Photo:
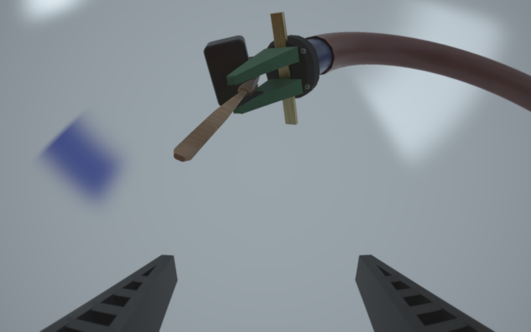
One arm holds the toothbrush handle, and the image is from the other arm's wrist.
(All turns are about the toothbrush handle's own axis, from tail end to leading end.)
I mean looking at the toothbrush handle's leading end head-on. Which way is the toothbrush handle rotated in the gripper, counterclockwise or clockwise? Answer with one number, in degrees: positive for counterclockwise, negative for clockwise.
-27
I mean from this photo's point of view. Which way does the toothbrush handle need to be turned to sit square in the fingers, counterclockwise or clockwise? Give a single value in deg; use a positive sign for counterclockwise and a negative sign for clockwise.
27
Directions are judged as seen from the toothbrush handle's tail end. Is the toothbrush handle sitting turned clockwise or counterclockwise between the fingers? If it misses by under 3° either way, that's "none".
counterclockwise
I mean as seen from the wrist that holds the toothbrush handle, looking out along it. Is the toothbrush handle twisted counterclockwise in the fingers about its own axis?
yes
